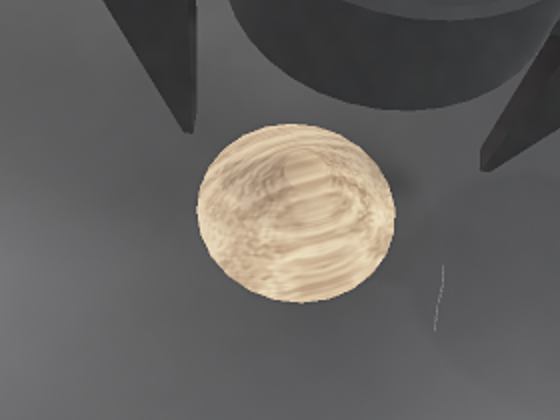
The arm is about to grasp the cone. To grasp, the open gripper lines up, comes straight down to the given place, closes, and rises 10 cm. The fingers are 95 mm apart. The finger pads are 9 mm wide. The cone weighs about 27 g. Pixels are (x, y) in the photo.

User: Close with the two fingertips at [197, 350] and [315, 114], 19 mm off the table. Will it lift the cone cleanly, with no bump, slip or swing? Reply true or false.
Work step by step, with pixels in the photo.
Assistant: Way in: clear.
The fingers overlap it by 9 mm from their tips.
They meet a corner or a slope.
That's too steep for friction to hold.
Answer: false
